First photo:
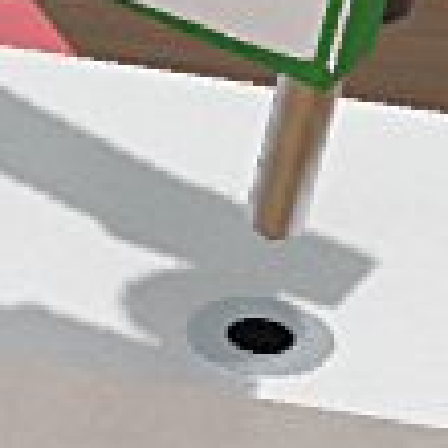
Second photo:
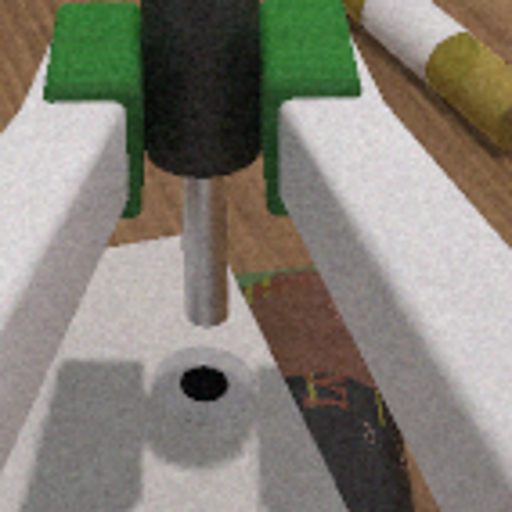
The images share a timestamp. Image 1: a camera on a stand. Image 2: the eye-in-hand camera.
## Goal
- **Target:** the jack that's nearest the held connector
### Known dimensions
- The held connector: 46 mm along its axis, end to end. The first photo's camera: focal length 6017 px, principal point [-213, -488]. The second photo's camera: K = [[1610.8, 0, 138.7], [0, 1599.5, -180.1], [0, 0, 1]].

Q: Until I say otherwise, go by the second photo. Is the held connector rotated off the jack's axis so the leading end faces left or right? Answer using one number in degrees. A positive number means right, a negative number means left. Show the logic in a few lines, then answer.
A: Leading end at [206, 319]
30 mm back along its center line: [200, 24]
If it were straight, that would be at [218, 44]
The difference has a component of 19.1 px left
At about 11.92 px/mm, that's 19.1 / 11.92 = 1.6 mm
Its back end leans asin(1.6 / 30) = 3° that way, so its leading end points right
=> +3
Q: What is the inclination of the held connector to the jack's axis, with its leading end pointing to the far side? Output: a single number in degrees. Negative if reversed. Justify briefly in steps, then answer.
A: Leading end at [206, 319]
30 mm back along its center line: [200, 24]
If it were straight, that would be at [218, 44]
The difference has a component of 21.3 px to the far side
At about 6.55 px/mm, that's 21.3 / 6.55 = 3.3 mm
Its back end leans asin(3.3 / 30) = 6° that way, so its leading end points to the near side
=> -6
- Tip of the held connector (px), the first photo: [272, 228]
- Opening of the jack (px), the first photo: [260, 336]
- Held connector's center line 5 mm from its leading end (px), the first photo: [289, 161]
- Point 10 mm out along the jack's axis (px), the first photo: [275, 201]
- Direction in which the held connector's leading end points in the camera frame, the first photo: [-0.18, 0.90, 0.40]
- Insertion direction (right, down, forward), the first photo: [-0.06, 0.91, 0.40]
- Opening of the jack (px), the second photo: [204, 384]
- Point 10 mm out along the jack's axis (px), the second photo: [207, 302]
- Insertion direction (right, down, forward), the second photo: [-0.01, 0.90, 0.43]
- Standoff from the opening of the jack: 8.0 mm
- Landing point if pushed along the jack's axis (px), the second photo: [204, 384]
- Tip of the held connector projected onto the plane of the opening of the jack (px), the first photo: [260, 336]
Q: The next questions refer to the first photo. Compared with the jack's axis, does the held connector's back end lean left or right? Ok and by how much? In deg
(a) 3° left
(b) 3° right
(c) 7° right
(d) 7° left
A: c
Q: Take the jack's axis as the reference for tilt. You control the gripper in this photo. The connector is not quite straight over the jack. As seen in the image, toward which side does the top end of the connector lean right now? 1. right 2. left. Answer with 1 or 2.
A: 1
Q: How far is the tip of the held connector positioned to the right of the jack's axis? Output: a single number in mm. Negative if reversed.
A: 0.0
